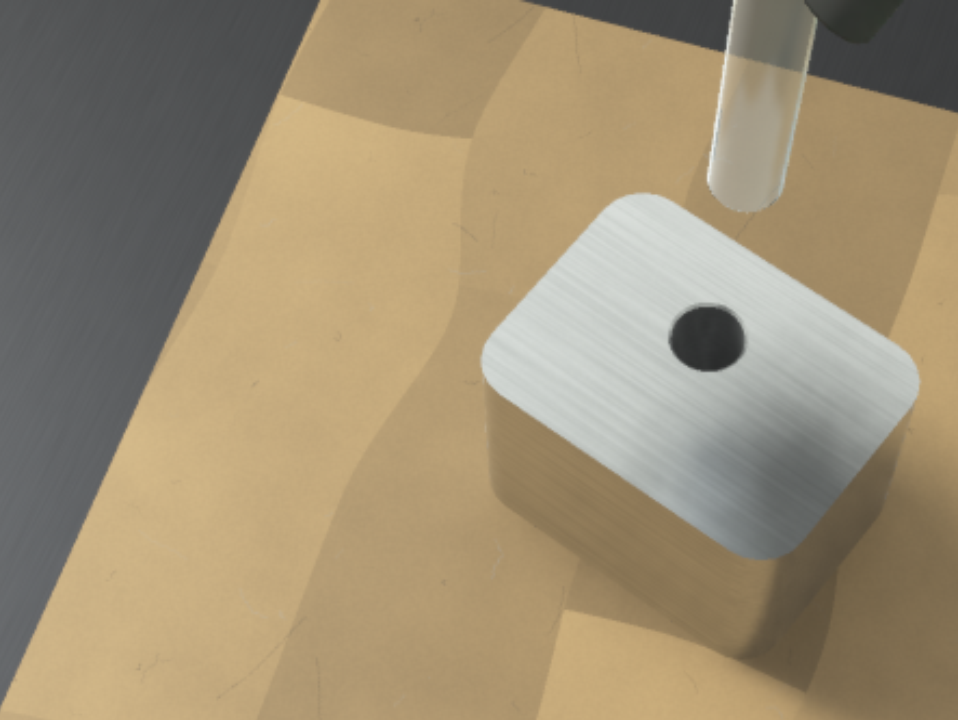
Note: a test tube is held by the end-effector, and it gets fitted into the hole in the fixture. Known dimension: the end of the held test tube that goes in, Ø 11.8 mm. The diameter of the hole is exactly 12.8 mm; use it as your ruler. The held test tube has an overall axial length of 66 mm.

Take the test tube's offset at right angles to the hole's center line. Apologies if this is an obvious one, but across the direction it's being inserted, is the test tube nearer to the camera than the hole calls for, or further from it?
further
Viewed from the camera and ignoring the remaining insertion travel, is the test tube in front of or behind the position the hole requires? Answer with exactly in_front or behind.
behind
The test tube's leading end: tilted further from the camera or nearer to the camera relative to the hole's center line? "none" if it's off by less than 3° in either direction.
none
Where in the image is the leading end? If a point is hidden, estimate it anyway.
[745, 183]
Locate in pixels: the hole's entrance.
[708, 337]
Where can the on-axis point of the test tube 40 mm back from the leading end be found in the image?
[775, 8]
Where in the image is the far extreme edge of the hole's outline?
[712, 305]
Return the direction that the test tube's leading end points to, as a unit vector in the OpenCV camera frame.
[-0.02, 0.40, 0.92]
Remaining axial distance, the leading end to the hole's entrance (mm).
43.2 mm
